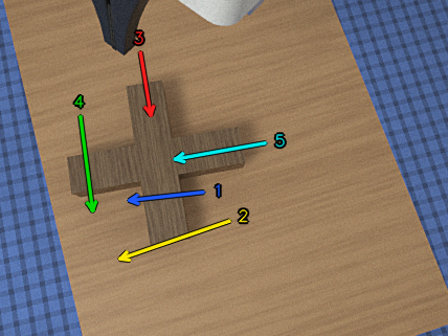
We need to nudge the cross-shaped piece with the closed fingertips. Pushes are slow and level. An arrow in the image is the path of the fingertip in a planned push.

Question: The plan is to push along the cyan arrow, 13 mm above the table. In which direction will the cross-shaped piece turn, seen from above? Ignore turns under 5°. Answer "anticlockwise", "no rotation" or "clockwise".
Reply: no rotation
